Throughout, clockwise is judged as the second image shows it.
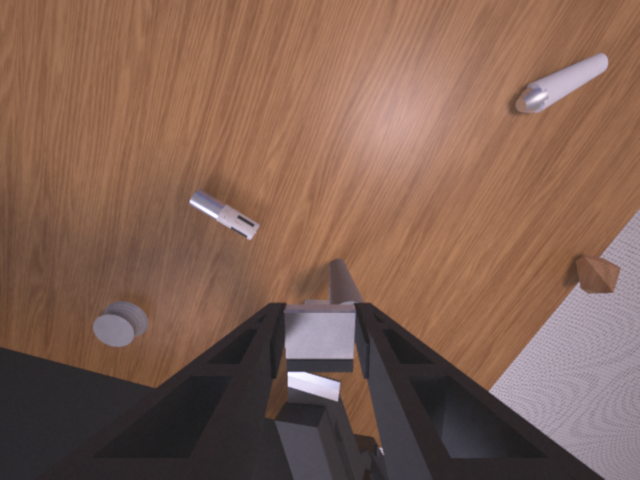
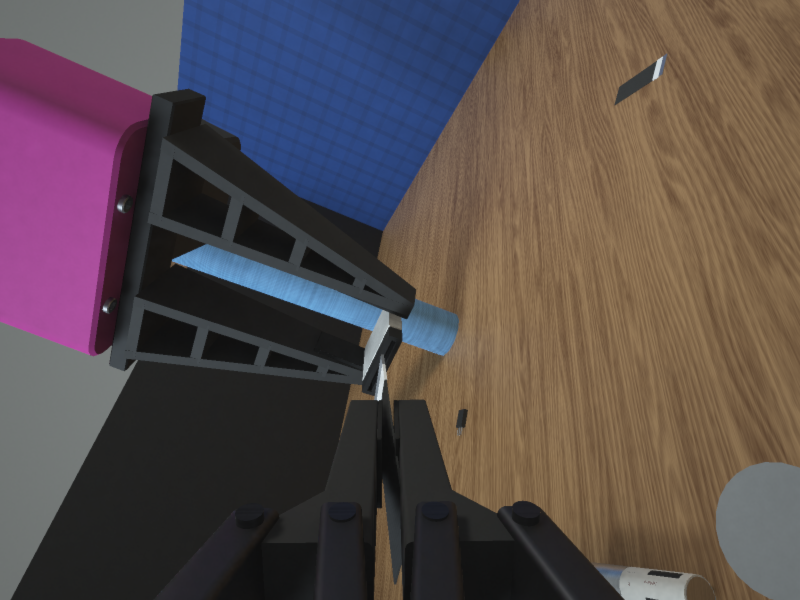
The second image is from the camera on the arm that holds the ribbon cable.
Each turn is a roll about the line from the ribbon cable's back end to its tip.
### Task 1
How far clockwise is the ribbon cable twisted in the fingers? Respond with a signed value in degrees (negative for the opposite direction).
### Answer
7
